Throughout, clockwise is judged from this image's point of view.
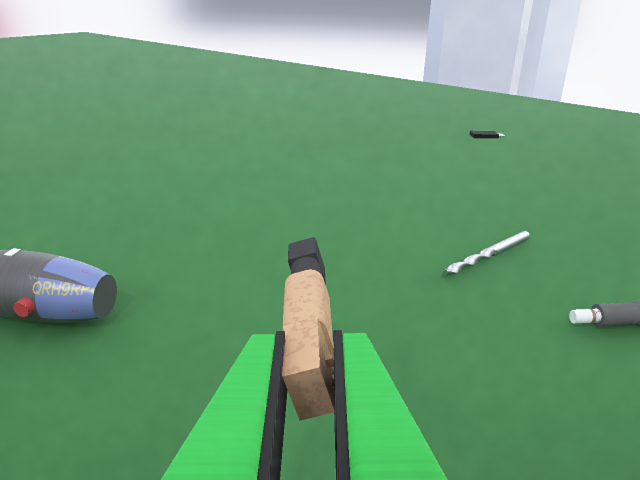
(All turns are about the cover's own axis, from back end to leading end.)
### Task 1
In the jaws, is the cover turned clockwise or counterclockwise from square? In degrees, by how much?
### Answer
Counterclockwise, 15°
